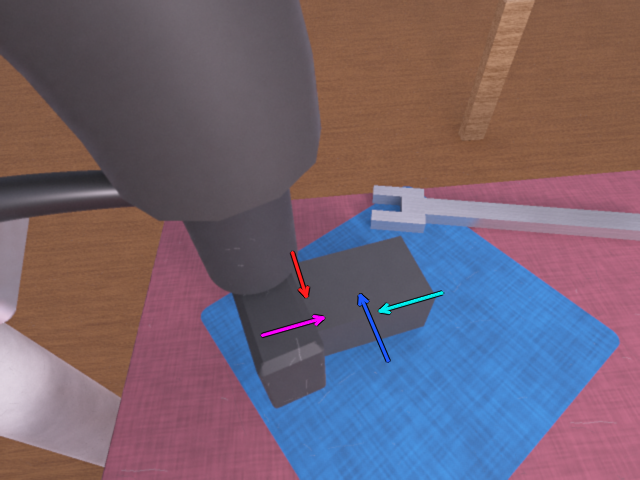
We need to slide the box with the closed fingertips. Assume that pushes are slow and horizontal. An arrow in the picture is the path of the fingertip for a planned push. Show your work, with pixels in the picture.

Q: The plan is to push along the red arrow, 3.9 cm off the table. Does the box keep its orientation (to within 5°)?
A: Center of mass: [355, 297]
Path: [292, 252] to [306, 296]
Looking along the push, its line passes 4.1 cm right of the center of mass.
Pushing on the right turns it counterclockwise.
Answer: No.
